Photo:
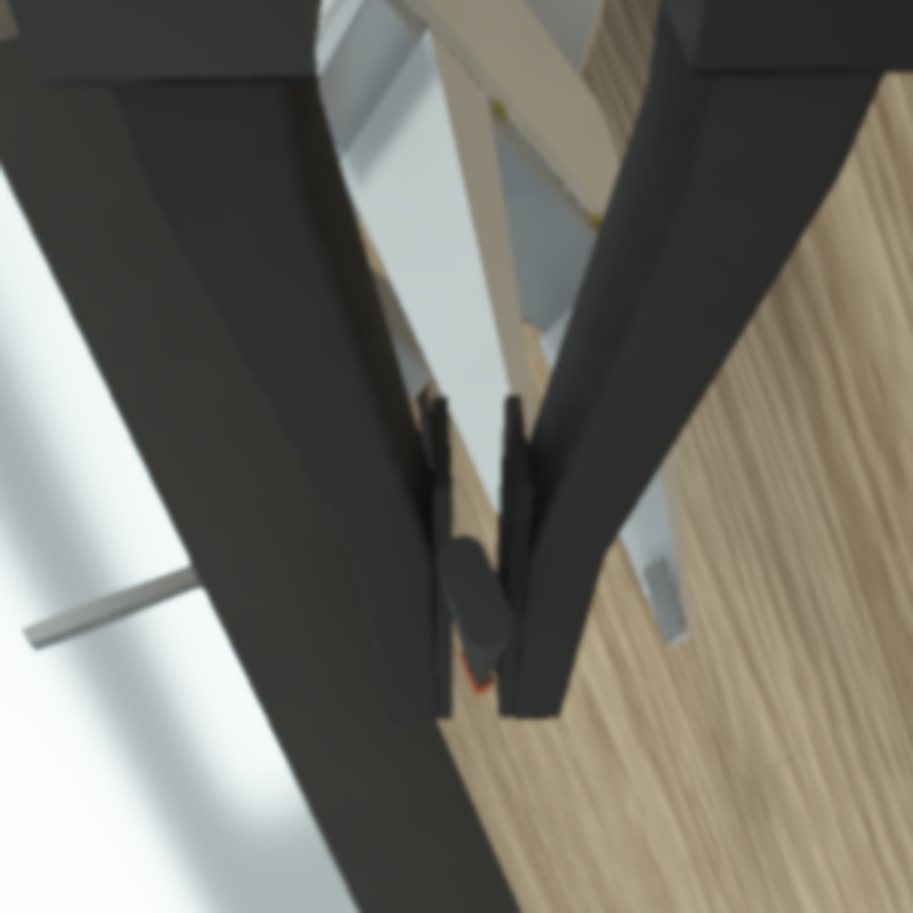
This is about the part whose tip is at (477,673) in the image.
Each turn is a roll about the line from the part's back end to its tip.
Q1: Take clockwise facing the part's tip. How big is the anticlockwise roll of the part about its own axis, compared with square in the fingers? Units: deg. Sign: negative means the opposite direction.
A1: -23

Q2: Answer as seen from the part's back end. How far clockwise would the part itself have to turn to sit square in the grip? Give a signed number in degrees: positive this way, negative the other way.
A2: 23

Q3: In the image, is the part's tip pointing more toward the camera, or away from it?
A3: Away

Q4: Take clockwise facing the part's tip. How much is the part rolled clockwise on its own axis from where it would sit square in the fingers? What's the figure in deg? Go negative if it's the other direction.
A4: 23
